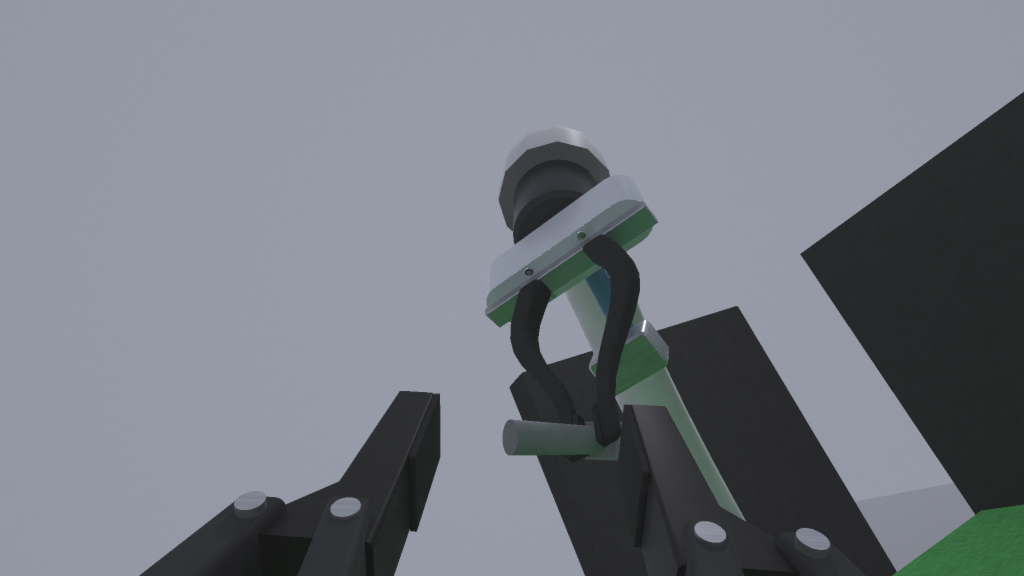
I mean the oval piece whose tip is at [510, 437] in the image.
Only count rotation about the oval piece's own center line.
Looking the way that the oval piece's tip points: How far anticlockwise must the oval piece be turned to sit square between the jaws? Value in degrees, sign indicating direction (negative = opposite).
-25
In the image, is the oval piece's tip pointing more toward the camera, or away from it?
toward
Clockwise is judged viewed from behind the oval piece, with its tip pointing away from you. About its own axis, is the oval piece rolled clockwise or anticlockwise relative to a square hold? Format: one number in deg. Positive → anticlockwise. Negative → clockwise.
+25
